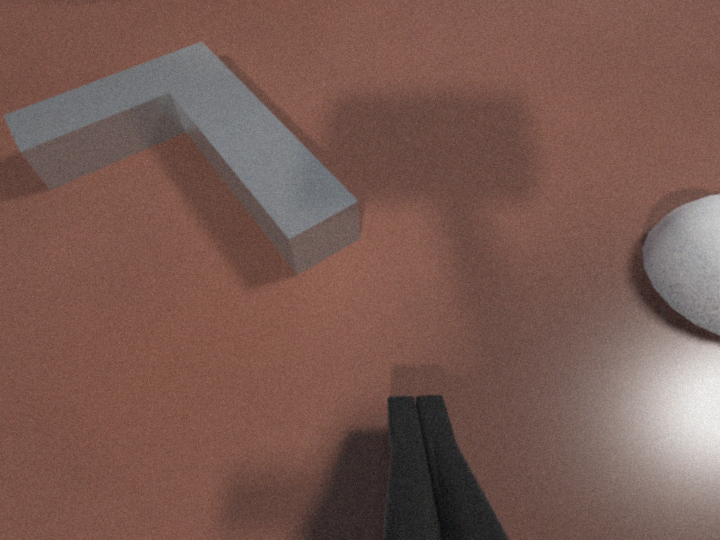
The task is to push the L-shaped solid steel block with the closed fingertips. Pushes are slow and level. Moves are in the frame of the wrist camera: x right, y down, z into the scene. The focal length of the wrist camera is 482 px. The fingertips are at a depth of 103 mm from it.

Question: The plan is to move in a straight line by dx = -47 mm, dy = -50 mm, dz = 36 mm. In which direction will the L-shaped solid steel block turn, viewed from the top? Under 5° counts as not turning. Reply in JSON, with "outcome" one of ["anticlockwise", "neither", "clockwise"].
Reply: {"outcome": "neither"}

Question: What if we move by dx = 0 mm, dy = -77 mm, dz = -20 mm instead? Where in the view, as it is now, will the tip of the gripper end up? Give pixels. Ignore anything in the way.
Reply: (428, 1)
